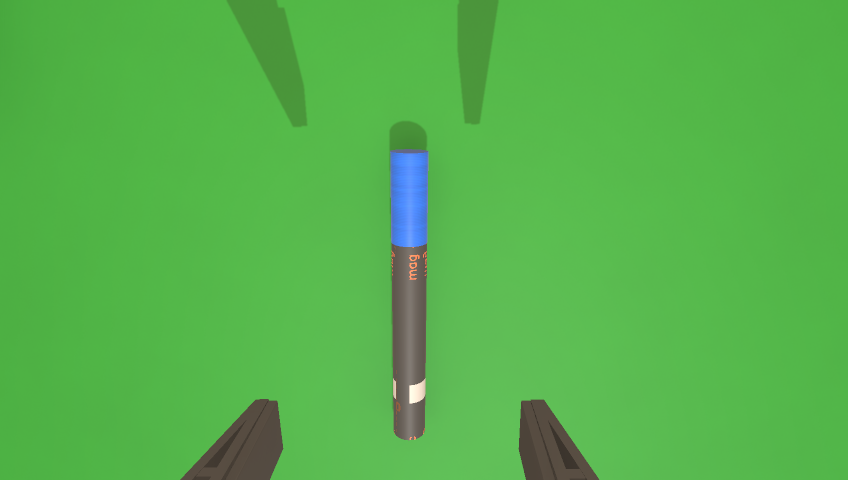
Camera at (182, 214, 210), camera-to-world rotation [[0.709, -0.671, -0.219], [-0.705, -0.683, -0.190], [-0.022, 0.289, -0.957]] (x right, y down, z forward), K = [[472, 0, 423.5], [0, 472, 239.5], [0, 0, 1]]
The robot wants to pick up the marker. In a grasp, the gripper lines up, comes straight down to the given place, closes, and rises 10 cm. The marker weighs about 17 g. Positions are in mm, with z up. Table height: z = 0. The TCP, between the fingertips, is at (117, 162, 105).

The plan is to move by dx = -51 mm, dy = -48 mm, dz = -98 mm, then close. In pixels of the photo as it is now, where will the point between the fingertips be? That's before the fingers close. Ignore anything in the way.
(411, 412)

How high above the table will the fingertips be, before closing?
7 mm

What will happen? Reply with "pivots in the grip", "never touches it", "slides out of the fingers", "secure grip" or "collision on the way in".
secure grip
